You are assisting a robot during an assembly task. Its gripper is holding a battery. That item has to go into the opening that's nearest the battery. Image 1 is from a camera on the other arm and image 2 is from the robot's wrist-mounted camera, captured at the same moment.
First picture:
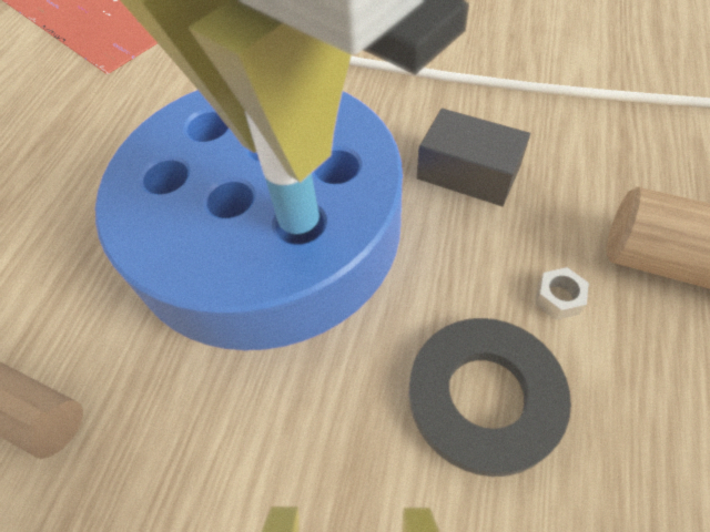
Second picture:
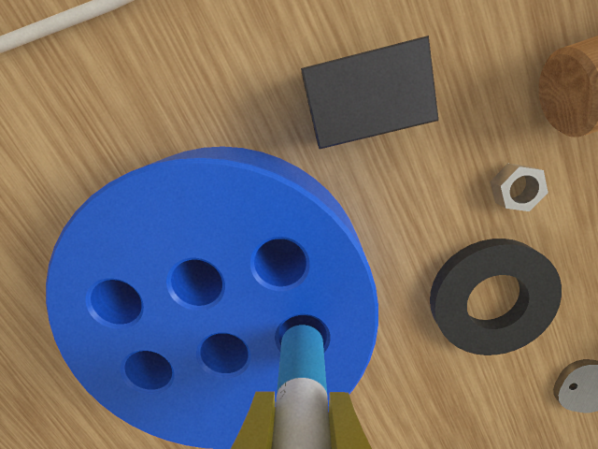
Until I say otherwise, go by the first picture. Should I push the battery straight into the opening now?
Yes. It's lined up and straight, so guide it straight in.
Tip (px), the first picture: (298, 217)
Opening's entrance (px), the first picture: (299, 222)
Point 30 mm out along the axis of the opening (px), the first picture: (284, 162)
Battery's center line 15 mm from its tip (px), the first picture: (291, 189)
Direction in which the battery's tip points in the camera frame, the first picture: [0.05, 0.53, 0.85]
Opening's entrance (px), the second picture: (302, 338)
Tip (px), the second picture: (302, 342)
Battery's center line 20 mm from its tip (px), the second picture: (302, 384)
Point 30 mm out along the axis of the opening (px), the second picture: (302, 405)
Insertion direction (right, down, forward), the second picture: [0.00, -0.31, 0.95]
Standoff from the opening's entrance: 2.5 mm
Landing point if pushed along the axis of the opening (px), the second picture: (302, 337)
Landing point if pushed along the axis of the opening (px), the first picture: (299, 221)
